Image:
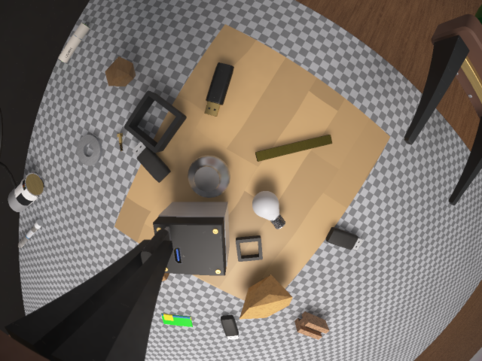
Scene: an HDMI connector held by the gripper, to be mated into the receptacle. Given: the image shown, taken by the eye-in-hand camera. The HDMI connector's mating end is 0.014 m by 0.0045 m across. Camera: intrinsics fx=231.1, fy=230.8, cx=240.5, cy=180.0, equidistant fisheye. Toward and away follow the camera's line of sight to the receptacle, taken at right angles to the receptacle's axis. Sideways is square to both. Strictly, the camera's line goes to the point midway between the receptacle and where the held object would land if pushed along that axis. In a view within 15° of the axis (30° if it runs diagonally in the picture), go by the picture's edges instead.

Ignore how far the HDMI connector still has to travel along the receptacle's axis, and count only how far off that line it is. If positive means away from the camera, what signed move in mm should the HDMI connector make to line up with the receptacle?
+13.2 mm

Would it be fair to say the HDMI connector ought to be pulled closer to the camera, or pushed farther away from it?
pushed

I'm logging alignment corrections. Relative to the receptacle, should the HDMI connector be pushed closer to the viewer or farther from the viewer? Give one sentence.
It should be pushed farther from the viewer.

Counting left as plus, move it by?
-15.2 mm

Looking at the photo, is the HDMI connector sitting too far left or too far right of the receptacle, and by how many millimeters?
Too far left, 15.2 mm
